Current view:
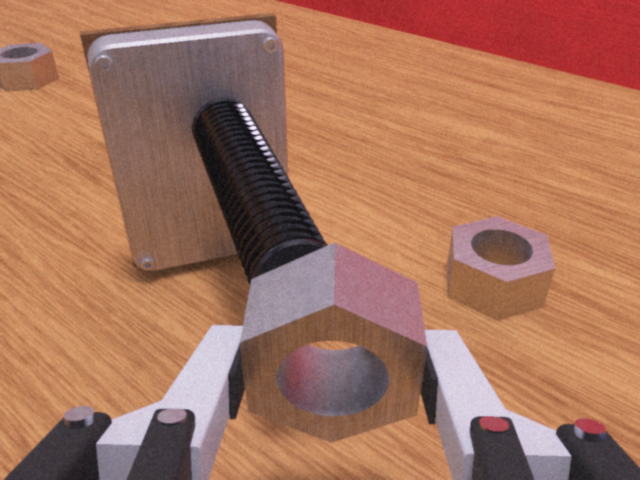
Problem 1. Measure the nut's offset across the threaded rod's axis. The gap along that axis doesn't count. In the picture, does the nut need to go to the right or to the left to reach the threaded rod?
It needs to go to the left.

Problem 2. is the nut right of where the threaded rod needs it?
yes

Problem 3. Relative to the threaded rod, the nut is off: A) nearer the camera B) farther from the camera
B

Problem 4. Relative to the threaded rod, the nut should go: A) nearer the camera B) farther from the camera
A

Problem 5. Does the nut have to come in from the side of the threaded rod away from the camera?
Yes

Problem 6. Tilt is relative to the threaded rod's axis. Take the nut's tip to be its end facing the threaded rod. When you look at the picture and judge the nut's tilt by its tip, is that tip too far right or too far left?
The tip is too far right.

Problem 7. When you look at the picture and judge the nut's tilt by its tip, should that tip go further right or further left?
The tip should go further left.

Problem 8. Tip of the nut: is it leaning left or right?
Right.
